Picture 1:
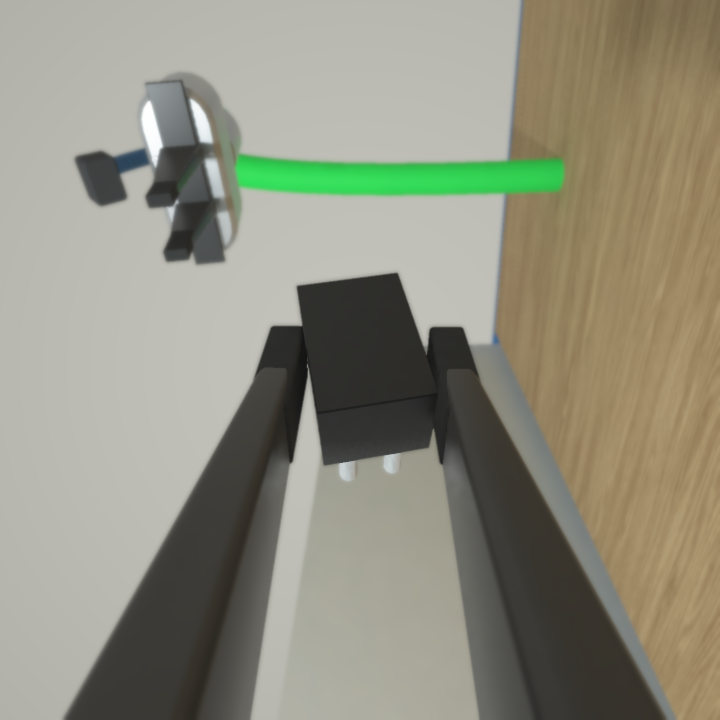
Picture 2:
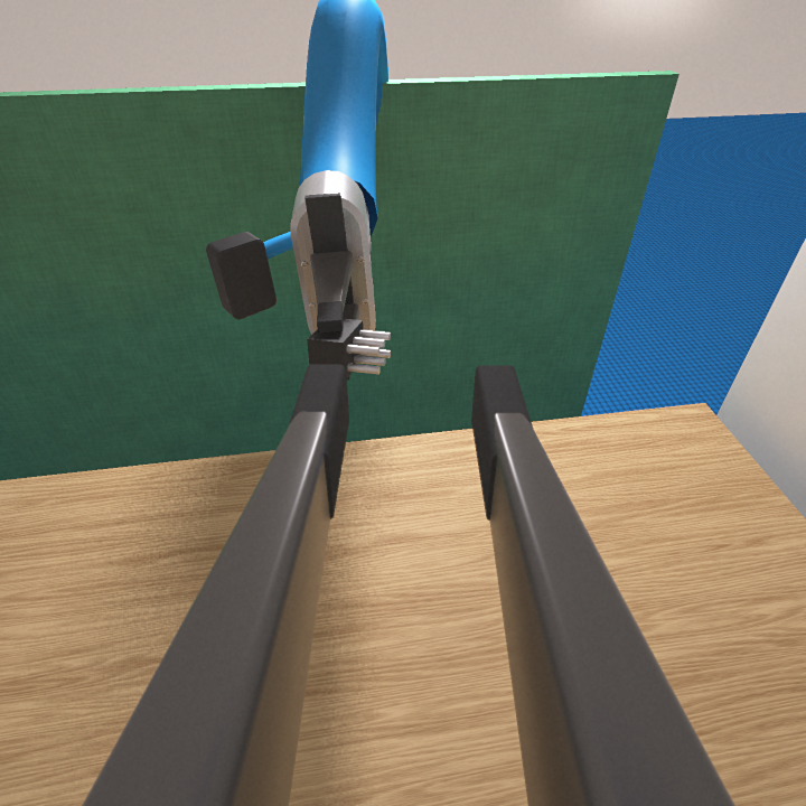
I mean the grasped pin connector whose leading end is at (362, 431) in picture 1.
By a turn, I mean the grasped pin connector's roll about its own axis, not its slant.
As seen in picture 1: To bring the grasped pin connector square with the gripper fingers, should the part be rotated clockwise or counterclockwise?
Clockwise
